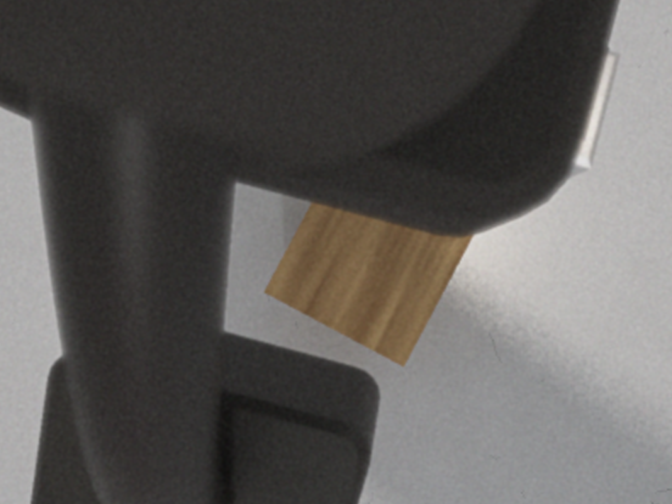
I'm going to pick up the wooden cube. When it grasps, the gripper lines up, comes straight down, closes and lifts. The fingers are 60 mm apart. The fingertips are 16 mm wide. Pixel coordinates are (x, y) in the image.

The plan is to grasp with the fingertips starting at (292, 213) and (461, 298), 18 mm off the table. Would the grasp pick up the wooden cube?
Yes
